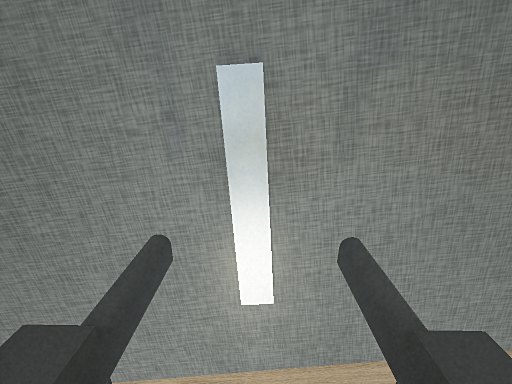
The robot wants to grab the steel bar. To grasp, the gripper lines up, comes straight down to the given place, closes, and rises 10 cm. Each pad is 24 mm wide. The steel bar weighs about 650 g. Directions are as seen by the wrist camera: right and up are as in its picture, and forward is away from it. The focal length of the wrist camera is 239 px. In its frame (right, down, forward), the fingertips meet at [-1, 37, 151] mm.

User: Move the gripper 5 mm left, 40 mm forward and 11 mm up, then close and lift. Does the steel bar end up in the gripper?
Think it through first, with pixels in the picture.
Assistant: Open fingertips: [183, 223] and [313, 225]
Their height above the table: 20 mm
Way in: clear.
Between the pads: nothing. They close 6 mm short of it.
Answer: No.
